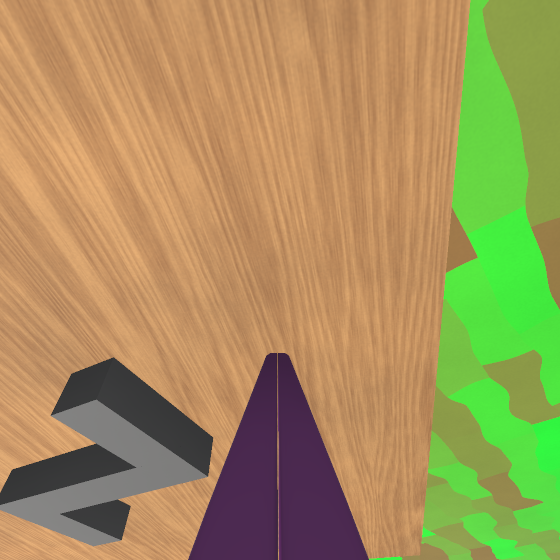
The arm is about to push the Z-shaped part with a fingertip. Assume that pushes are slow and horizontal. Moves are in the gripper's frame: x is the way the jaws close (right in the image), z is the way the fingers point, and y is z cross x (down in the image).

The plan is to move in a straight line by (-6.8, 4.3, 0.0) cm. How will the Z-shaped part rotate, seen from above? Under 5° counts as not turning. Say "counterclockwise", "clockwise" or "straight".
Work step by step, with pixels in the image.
The push goes from (277, 356) to (110, 425).
In the image, it goes mostly left.
The center of mass is at (101, 472).
The push's line passes above the center of mass.
Pushing left, above the center of mass, turns it counterclockwise.
Answer: counterclockwise

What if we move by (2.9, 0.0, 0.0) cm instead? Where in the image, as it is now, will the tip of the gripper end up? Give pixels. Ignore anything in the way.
(364, 356)

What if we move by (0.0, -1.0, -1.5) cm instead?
(277, 374)

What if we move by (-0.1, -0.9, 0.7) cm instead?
(276, 323)
